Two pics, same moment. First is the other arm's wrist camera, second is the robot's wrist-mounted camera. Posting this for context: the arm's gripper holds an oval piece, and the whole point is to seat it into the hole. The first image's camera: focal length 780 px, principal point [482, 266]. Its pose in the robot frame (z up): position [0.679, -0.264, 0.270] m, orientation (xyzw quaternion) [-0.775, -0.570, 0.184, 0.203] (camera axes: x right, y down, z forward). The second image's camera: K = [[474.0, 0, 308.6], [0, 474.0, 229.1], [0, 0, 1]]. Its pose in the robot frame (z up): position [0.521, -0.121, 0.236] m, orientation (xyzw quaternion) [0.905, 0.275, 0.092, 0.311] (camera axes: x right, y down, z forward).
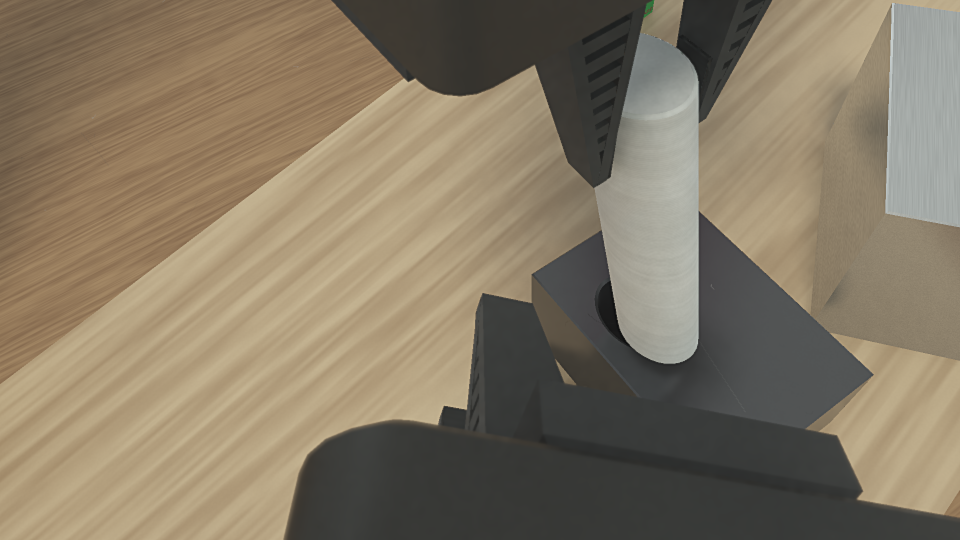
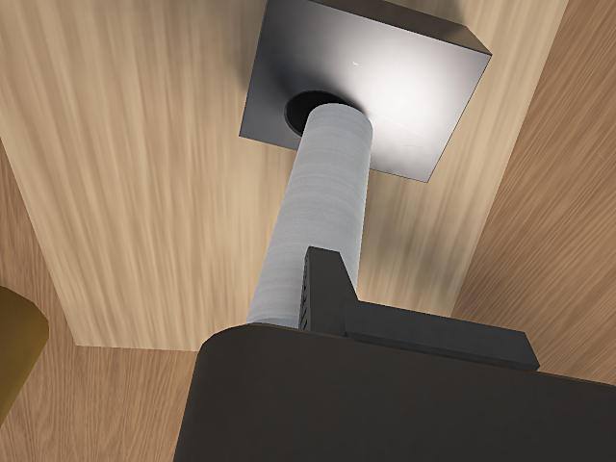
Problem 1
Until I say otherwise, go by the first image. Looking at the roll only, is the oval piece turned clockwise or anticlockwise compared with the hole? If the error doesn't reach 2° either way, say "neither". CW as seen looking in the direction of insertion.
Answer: neither
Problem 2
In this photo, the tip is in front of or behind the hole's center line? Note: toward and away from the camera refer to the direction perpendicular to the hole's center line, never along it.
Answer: in front
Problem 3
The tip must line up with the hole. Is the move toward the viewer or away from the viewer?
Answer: away
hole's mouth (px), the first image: [636, 312]
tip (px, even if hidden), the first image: [657, 327]
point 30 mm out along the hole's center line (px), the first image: [647, 263]
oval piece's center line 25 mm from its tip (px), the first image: [653, 287]
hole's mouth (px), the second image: [319, 117]
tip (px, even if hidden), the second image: [340, 125]
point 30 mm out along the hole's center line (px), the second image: [320, 150]
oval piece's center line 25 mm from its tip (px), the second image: [333, 158]
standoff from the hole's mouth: 3.4 mm
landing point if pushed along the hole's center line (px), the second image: [340, 122]
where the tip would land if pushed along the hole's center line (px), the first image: [655, 332]
